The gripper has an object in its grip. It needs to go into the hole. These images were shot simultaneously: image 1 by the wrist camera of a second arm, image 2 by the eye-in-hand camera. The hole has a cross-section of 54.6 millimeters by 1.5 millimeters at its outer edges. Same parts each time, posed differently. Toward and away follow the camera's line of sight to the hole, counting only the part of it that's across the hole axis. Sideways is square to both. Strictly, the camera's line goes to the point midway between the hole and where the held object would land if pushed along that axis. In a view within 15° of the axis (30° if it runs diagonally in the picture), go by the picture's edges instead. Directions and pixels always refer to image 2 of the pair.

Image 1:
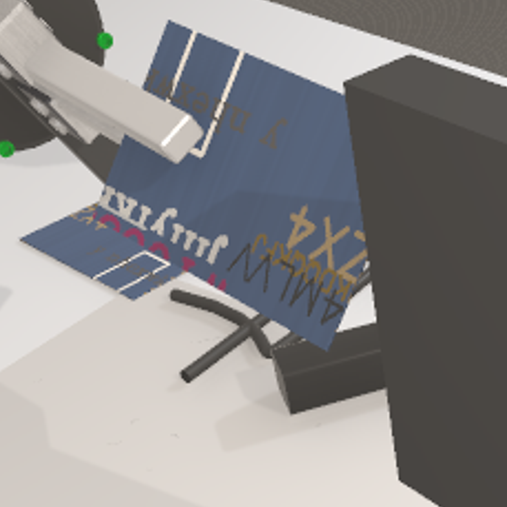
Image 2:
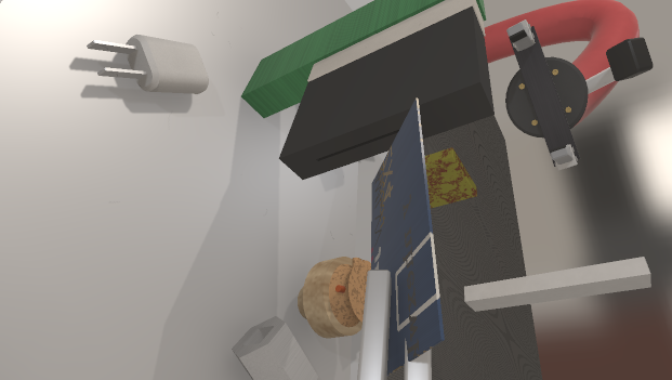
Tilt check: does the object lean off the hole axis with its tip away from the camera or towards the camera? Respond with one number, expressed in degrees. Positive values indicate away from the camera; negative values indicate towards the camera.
-1
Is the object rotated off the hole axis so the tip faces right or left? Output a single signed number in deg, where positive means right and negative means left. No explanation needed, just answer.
-7
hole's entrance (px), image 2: (364, 143)
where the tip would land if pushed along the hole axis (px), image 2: (394, 130)

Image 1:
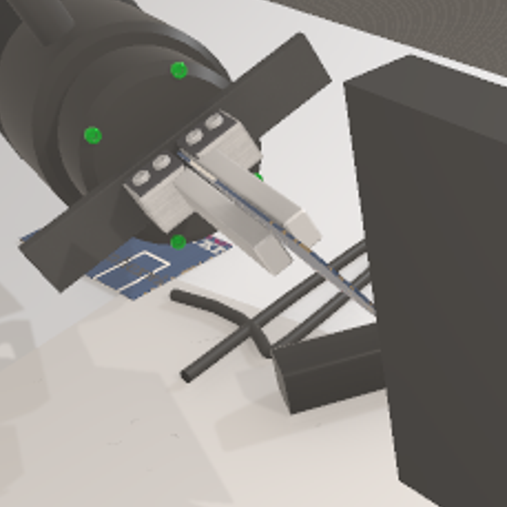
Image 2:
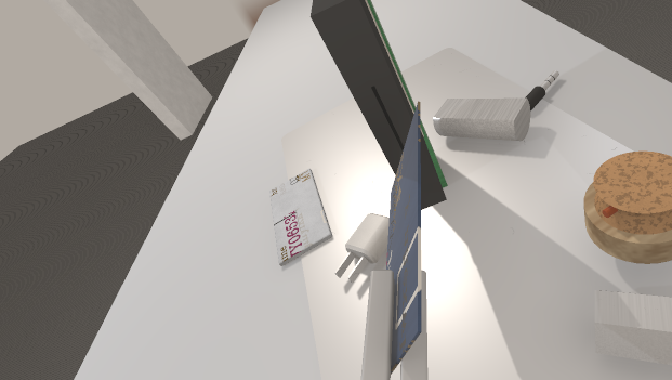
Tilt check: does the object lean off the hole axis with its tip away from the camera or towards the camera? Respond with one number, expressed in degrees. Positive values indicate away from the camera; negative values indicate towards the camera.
-8
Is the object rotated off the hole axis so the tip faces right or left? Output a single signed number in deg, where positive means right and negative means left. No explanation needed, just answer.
12
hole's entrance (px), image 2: (398, 140)
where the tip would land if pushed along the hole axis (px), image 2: (401, 144)

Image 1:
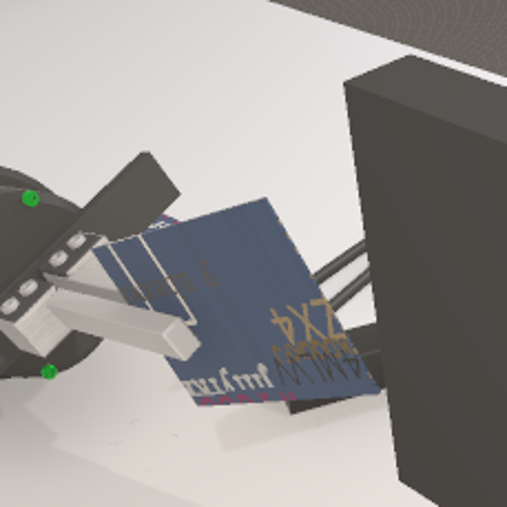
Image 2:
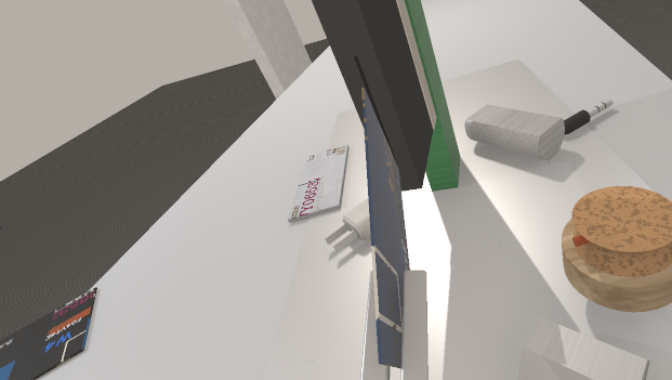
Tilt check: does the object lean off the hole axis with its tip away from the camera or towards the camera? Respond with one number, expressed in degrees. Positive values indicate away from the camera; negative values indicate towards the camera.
-16
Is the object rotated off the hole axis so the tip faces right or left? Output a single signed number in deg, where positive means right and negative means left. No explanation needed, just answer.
-22
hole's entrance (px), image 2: (377, 115)
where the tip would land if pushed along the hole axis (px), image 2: (392, 111)

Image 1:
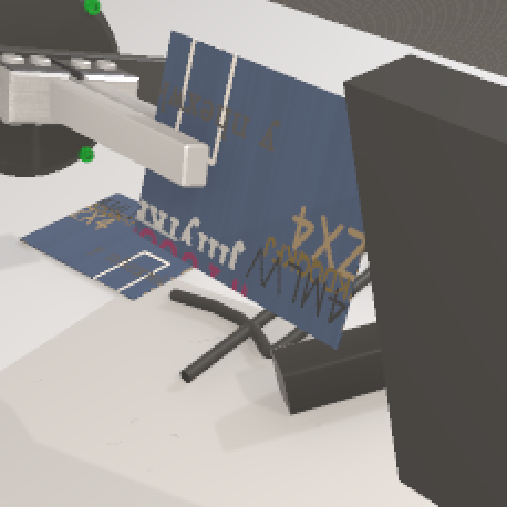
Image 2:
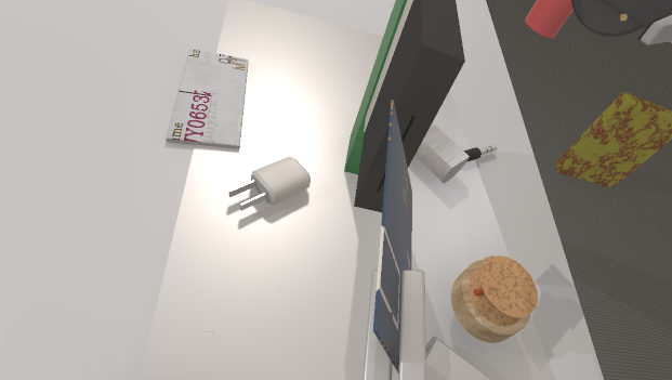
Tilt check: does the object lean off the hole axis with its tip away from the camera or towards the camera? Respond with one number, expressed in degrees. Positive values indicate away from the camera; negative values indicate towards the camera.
0
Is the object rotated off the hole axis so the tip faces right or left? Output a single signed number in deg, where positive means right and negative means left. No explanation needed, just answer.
0
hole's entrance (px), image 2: (393, 158)
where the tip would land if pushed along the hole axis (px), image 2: (403, 133)
